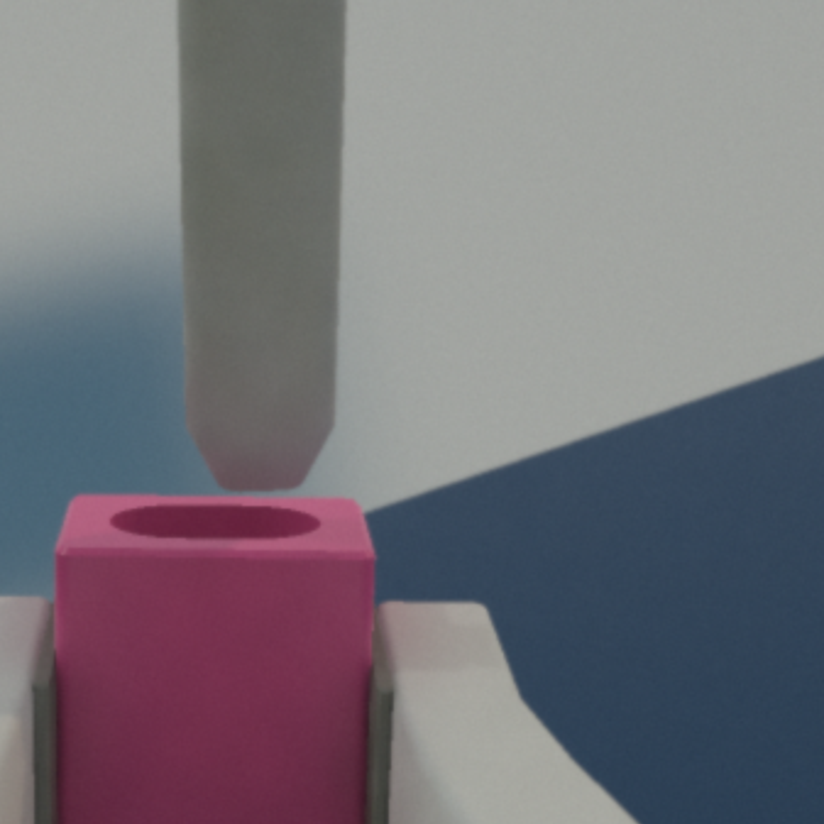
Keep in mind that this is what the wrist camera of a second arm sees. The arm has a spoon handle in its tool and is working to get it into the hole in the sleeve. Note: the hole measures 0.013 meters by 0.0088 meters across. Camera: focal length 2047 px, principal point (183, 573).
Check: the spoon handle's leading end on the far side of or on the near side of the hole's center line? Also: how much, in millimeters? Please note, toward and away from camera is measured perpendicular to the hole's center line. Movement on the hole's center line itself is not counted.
Far side, 0.2 mm
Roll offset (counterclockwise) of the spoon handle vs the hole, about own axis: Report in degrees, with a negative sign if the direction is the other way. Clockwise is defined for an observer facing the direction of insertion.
3
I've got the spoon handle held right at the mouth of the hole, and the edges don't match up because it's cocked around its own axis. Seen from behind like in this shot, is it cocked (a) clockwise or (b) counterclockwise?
b
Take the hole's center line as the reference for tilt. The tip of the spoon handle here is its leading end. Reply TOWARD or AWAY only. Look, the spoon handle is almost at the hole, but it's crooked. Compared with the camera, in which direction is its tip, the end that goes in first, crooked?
AWAY
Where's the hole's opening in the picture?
(215, 521)
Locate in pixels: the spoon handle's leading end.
(260, 478)
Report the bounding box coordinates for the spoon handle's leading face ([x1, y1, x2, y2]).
[216, 466, 304, 491]
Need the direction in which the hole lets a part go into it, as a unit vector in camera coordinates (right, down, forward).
[-0.01, 0.97, 0.26]
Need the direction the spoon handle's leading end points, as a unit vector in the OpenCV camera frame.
[0.02, 0.83, 0.56]
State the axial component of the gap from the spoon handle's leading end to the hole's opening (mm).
2.7 mm
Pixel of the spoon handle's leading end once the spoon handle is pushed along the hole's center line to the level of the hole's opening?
(259, 521)
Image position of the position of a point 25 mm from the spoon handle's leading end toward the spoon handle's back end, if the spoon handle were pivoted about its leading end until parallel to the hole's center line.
(268, 57)
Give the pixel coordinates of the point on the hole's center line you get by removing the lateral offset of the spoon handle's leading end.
(215, 478)
